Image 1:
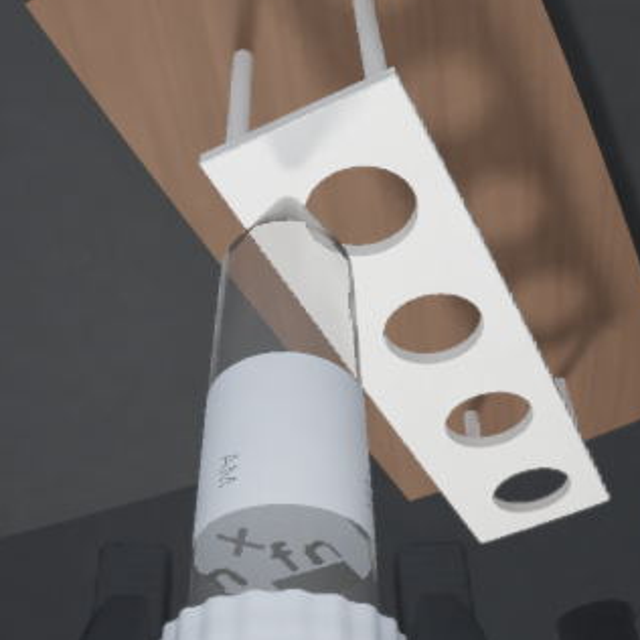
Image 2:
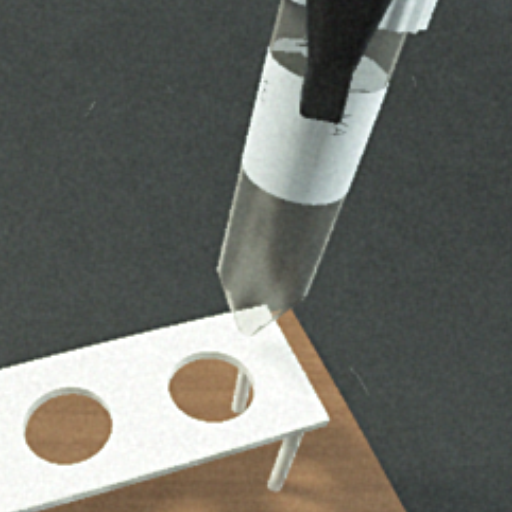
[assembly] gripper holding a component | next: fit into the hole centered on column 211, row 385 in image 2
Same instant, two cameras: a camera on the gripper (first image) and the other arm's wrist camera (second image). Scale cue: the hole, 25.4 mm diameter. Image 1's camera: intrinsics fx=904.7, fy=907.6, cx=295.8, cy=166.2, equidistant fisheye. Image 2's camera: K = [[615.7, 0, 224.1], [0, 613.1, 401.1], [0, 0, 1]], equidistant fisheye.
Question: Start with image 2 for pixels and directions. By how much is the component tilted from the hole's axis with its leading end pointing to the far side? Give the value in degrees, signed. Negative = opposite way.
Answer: -1
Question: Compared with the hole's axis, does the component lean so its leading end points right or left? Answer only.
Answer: left
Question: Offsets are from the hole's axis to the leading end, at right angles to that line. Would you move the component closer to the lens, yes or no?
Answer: Yes
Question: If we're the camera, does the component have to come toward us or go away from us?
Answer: toward us
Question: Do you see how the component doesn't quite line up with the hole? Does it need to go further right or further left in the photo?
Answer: It needs to go further left.
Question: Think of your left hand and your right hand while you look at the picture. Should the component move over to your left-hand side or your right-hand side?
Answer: It should move over to the left-hand side.
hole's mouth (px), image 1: (361, 212)
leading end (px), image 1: (287, 208)
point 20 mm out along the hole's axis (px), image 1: (368, 274)
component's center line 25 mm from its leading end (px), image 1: (286, 284)
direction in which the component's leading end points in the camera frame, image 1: [0.00, -0.52, 0.85]
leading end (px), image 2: (247, 328)
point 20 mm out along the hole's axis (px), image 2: (217, 341)
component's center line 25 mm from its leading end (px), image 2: (266, 267)
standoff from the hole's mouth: 8.3 mm
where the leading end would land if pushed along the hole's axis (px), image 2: (244, 346)
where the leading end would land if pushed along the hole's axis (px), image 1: (287, 184)
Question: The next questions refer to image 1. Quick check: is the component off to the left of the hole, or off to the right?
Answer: It's off to the left.
